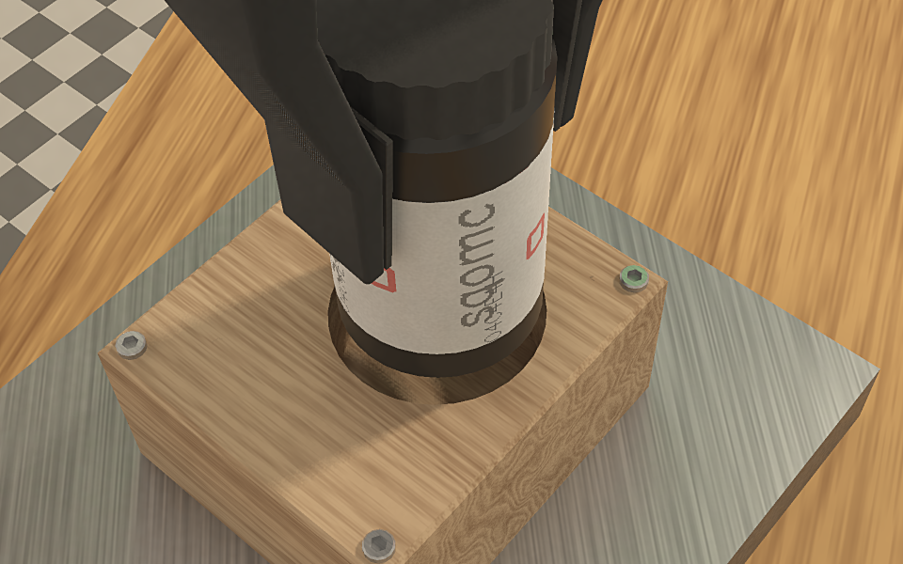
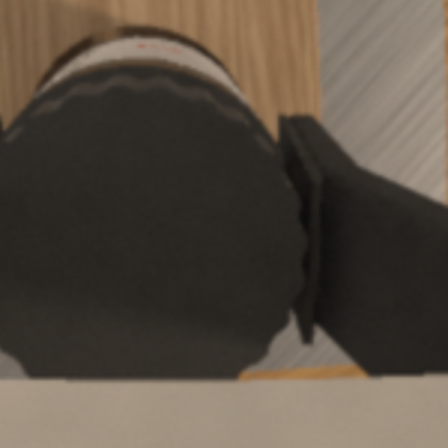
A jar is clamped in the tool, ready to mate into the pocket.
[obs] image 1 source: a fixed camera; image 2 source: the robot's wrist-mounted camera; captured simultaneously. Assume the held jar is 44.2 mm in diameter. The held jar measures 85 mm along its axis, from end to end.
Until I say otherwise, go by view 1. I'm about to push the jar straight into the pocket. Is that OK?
Yes. It's lined up and straight, so slide it straight in.
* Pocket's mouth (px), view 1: (437, 310)
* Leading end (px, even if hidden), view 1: (440, 295)
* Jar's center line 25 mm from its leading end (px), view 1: (436, 223)
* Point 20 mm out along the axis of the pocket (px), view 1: (434, 255)
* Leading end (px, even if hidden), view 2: (142, 141)
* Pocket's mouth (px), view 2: (137, 138)
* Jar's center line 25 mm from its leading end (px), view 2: (141, 164)
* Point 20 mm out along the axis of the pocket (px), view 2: (135, 155)
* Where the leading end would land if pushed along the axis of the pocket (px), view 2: (143, 137)
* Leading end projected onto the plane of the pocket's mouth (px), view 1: (440, 307)
